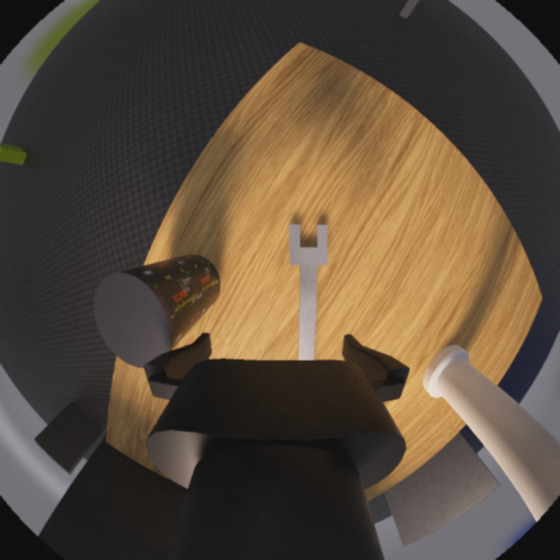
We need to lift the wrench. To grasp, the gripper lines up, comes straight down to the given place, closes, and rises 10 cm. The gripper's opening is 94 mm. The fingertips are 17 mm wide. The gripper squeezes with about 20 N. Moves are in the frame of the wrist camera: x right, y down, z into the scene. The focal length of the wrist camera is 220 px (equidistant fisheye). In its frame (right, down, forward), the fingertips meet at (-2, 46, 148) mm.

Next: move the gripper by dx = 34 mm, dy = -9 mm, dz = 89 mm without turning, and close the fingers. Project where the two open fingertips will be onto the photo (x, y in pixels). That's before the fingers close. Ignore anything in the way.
(265, 313) and (349, 313)

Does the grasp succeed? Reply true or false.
true

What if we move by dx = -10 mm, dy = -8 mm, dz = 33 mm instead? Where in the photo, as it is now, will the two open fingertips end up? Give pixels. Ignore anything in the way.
(211, 323) and (321, 325)

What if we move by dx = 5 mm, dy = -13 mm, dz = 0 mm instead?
(217, 327) and (350, 327)

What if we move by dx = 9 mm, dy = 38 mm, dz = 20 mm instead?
(232, 380) and (343, 379)

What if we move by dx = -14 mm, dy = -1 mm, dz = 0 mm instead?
(193, 341) and (323, 345)

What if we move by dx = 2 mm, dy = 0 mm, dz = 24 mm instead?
(222, 335) and (337, 336)

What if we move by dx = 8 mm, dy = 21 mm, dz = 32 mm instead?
(232, 357) and (340, 357)

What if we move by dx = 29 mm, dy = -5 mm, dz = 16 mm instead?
(253, 333) and (371, 331)
